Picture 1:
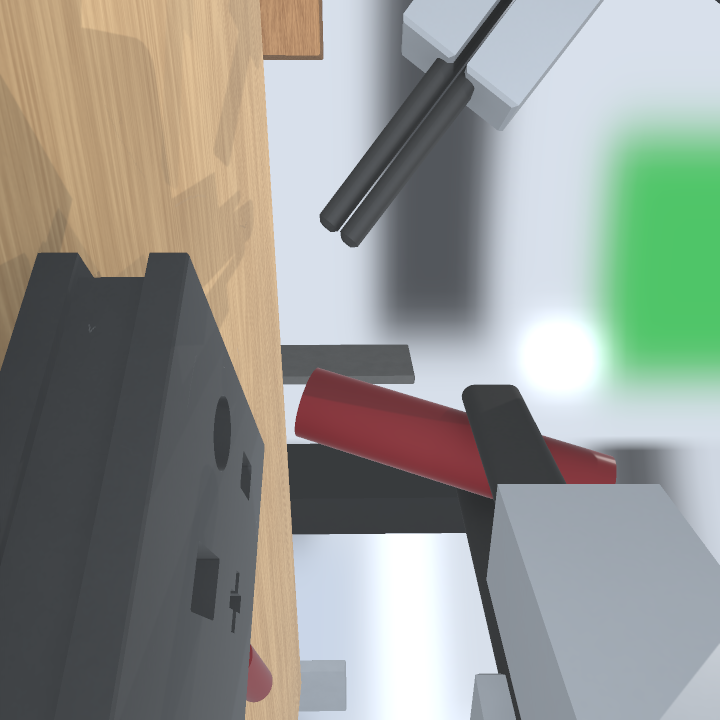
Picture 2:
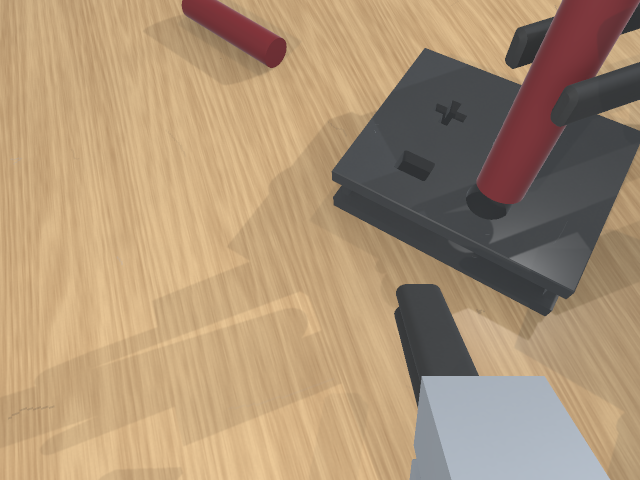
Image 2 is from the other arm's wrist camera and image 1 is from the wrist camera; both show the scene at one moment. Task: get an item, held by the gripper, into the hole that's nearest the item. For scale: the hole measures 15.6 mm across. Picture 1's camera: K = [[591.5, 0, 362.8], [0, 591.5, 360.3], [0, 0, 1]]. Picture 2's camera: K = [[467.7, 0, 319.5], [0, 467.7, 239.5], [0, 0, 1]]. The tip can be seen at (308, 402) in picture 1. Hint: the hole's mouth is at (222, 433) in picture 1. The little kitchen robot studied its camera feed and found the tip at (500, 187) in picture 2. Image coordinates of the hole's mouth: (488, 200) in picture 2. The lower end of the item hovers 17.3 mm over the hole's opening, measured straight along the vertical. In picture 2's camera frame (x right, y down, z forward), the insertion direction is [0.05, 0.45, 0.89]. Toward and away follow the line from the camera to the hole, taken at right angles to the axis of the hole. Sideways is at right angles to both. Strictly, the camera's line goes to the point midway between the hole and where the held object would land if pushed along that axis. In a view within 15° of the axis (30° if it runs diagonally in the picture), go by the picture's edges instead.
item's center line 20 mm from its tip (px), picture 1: (400, 430)
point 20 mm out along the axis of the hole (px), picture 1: (320, 432)
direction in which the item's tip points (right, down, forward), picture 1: [-0.95, -0.28, 0.14]
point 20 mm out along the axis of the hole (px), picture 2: (506, 166)
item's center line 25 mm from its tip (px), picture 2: (537, 117)
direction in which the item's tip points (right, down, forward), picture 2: [-0.12, 0.67, 0.73]
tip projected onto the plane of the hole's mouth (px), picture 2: (485, 215)
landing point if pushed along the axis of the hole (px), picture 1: (224, 402)
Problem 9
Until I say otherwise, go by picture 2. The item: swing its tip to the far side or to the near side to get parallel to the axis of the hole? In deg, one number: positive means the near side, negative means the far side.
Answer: -19
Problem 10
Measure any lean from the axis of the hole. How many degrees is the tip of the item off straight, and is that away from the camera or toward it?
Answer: 19°, toward the camera
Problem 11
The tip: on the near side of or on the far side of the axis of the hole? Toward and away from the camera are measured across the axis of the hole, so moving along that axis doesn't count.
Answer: near side
